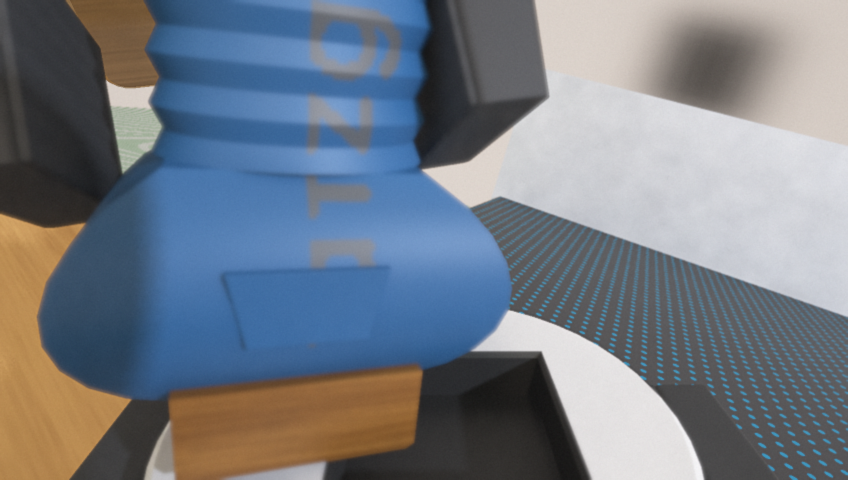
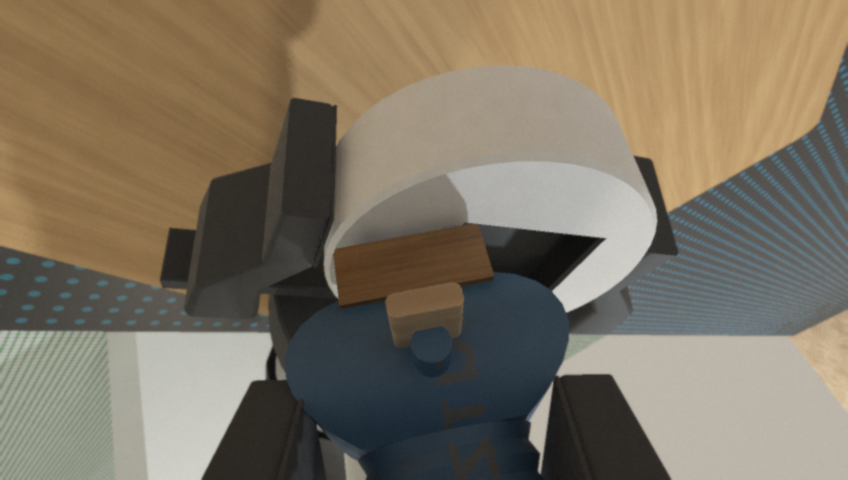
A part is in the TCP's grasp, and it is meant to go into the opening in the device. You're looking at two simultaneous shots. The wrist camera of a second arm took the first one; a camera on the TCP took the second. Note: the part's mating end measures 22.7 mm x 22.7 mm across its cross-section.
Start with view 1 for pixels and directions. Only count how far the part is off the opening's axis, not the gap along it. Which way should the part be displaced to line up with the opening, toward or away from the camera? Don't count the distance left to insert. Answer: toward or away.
toward

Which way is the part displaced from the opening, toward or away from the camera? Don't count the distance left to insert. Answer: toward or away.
away

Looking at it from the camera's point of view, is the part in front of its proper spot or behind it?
behind

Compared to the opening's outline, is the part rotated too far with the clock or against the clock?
against

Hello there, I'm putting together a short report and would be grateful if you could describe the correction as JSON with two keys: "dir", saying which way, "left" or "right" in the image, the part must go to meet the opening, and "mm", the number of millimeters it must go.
{"dir": "right", "mm": 19}

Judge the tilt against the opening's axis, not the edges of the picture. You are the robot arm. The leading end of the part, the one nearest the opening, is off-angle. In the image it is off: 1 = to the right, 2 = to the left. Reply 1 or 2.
2

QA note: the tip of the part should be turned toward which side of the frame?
Right
